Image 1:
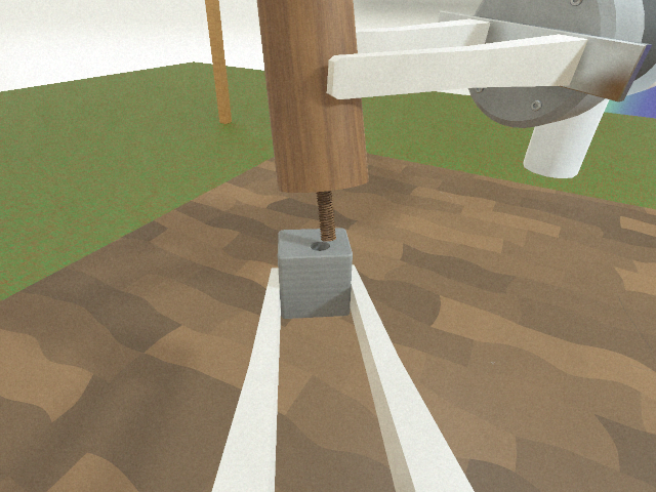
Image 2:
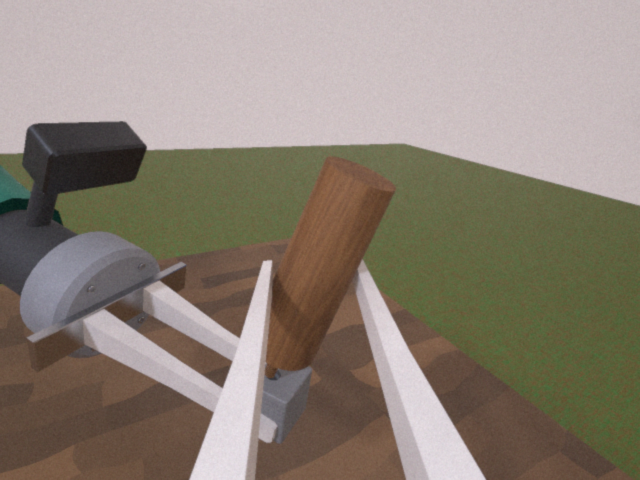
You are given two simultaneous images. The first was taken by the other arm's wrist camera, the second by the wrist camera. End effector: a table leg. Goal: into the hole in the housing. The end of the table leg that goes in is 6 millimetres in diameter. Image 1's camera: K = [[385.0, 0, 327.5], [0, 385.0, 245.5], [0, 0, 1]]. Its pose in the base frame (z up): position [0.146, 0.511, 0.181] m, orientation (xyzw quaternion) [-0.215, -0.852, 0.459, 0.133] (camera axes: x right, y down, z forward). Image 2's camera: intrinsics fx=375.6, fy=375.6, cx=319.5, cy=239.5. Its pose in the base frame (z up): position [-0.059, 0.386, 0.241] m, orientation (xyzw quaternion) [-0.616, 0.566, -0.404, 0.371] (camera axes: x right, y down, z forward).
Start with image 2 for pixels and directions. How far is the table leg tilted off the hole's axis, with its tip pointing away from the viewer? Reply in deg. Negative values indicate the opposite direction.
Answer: +2

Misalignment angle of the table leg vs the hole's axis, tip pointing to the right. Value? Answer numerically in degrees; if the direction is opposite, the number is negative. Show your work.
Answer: Tip at [269, 373]
50 mm back along its center line: [305, 295]
If it were straight, that would be at [278, 288]
The difference has a component of 26.9 px to the right
At about 2.27 px/mm, that's 26.9 / 2.27 = 11.9 mm
Its back end leans asin(11.9 / 50) = 14° that way, so its tip points to the left
Answer: -14

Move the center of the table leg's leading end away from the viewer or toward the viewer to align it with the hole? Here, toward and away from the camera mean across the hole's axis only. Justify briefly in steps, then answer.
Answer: Image 2: tip at [269, 373], hole at [273, 374]
Image 1: tip at [328, 239], hole at [319, 245]
Let g be the gap along the axis, d the offset away from image 2's camera, and s the offset to the right in image 2
s ≈ -2.2 mm
In image 2 it looks 0.3 mm out along the axis: 0.71 g + 0.7 d + 0.01 s = 0.3
In image 1 it looks 2.4 mm out along the axis: 0.87 g - 0.26 d + 0.42 s = 2.4
Solving: g = 3.0 mm, d = -2.6 mm
Answer: away

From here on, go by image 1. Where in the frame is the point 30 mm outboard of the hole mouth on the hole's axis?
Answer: [319, 169]

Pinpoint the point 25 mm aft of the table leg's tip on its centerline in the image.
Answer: [321, 172]

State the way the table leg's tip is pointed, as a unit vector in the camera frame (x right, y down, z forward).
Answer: [0.10, 0.95, 0.29]

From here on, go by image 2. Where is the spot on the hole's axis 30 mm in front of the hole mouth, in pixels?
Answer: [279, 327]

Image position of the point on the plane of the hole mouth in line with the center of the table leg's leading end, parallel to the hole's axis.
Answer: [268, 378]

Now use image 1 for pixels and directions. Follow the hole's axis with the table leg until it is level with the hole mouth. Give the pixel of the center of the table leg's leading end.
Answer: [328, 246]
